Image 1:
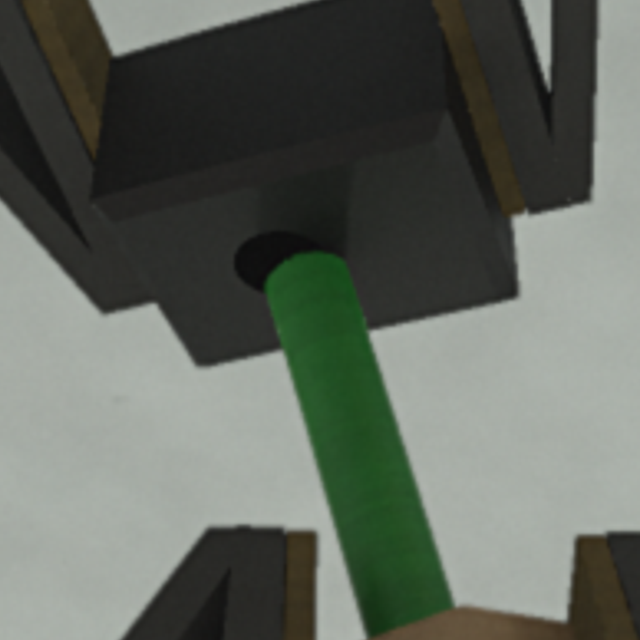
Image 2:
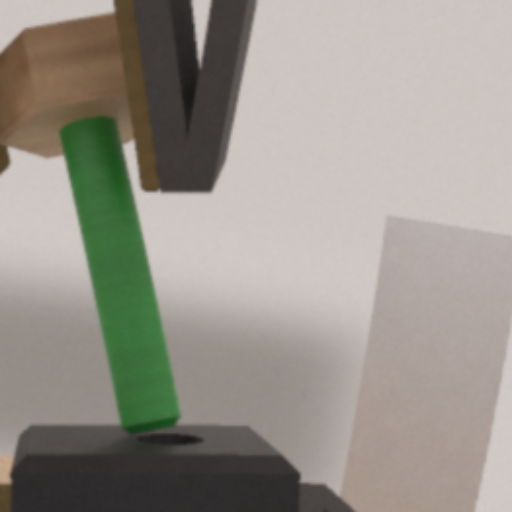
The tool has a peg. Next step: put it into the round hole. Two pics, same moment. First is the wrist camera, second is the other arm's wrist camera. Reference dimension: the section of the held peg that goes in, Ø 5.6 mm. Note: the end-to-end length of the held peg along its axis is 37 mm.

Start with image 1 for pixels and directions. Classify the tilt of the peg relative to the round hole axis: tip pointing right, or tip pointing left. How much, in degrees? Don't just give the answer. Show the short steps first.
Tip at (303, 270)
20 mm back along its center line: (383, 532)
If it were straight, that would be at (299, 520)
The difference has a component of 86.0 px right
At about 16.82 px/mm, that's 86.0 / 16.82 = 5.1 mm
Its back end leans asin(5.1 / 20) = 15° that way, so its tip points left
Answer: left, 15 deg

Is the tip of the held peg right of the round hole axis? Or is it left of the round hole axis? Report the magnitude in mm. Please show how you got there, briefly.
Tip at (303, 270), round hole at (280, 263)
Gap along the axis ≈ 0.7 mm
Pushed straight in, it lands at (304, 262)
Its miss has a component of 23.7 px right
Scale that way ≈ 15.07 px/mm
Offset = 23.7 / 15.07 = 1.6 mm
Answer: right, 1.6 mm

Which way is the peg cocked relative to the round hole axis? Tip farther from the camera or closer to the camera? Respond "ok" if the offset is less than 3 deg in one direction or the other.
closer

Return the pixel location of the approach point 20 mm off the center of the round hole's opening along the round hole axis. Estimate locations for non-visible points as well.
(272, 511)

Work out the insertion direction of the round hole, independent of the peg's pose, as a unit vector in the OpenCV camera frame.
[0.02, -0.83, 0.55]

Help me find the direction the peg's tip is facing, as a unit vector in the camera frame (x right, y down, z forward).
[-0.24, -0.87, 0.44]

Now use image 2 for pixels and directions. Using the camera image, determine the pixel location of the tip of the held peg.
(153, 430)

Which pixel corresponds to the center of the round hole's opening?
(170, 439)

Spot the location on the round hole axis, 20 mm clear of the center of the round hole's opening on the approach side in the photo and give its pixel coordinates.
(173, 216)

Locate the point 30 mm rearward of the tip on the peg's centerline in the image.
(86, 119)

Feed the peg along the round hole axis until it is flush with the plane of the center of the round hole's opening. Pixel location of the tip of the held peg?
(152, 438)

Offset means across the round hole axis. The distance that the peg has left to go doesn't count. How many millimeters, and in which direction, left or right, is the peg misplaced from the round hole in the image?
1.6 mm, left

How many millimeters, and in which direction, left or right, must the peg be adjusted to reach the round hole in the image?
1.6 mm, right
